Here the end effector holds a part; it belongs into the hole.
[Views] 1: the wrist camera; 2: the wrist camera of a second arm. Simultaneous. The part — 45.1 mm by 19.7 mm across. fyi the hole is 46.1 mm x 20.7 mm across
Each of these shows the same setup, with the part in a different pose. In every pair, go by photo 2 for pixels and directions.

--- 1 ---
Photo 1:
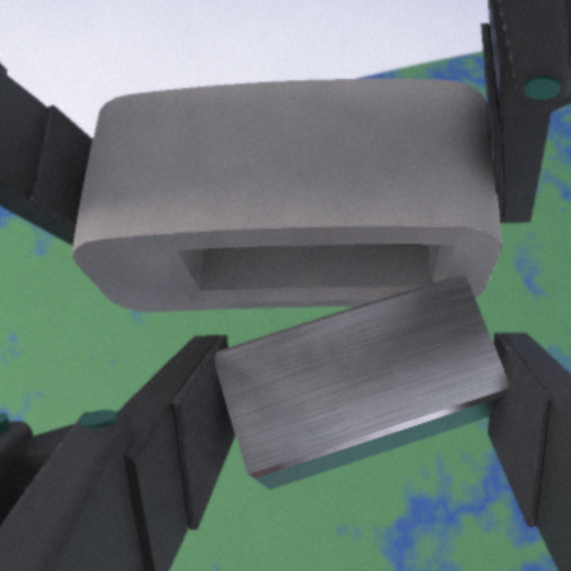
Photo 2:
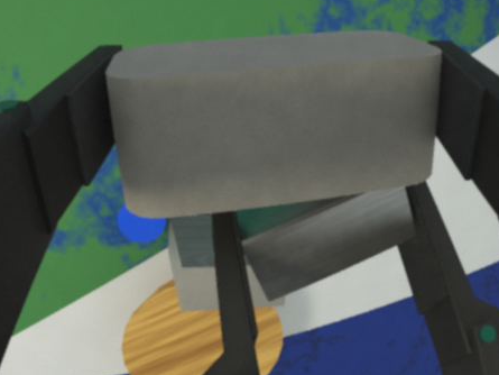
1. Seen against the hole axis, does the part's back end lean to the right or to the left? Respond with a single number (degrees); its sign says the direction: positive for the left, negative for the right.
-17
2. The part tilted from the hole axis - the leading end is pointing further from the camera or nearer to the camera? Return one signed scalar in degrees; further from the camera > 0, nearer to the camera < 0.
-5
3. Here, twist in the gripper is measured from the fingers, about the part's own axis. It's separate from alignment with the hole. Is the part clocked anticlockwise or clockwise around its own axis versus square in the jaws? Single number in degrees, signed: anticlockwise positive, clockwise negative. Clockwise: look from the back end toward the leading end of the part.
0
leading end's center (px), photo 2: (311, 191)
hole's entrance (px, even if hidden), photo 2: (293, 166)
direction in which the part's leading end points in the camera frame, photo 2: [-0.33, -0.88, -0.36]

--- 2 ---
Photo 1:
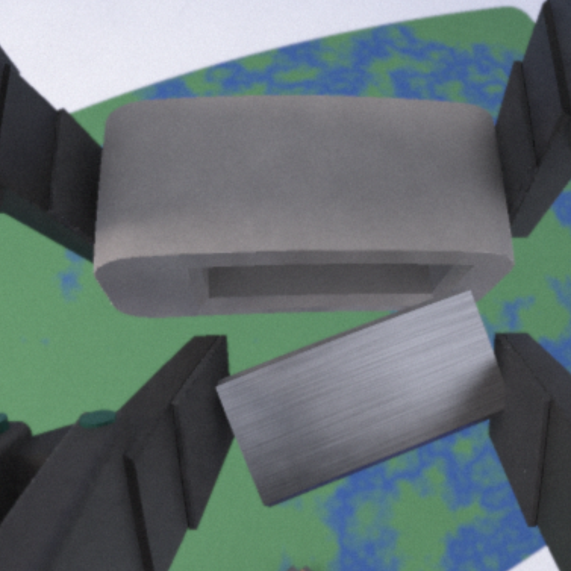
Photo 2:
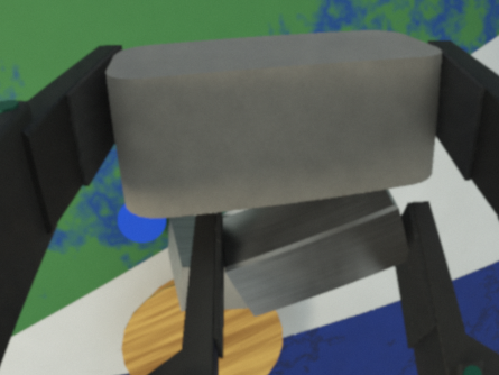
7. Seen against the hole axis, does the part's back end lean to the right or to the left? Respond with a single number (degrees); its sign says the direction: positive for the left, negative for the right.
-16
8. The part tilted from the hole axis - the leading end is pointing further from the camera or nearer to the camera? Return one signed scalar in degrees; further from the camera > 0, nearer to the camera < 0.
-15
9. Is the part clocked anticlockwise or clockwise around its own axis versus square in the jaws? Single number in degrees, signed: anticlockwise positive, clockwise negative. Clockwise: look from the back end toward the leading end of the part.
-7
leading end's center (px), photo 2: (302, 213)
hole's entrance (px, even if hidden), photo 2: (293, 166)
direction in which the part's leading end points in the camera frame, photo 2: [-0.31, -0.80, -0.51]

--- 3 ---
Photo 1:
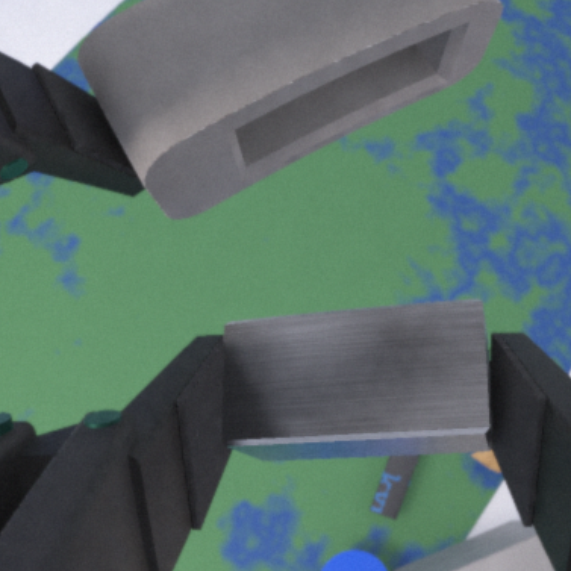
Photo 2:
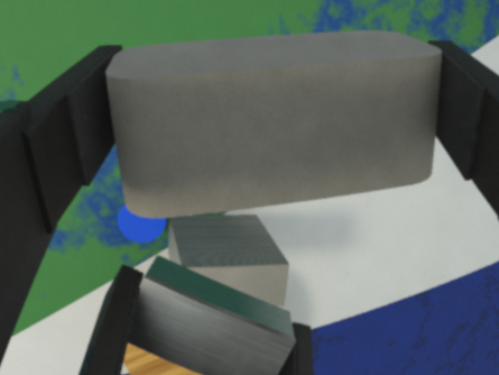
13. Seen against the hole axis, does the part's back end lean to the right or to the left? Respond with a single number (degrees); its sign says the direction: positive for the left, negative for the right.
+28
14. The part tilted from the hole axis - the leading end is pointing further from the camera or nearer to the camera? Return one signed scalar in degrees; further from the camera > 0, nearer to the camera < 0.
+18
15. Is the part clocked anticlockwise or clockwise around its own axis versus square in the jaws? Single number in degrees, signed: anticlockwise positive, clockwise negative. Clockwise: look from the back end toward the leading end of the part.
+13
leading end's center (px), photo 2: (223, 295)
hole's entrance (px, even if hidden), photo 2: (293, 166)
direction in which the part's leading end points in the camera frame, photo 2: [0.42, -0.91, 0.02]
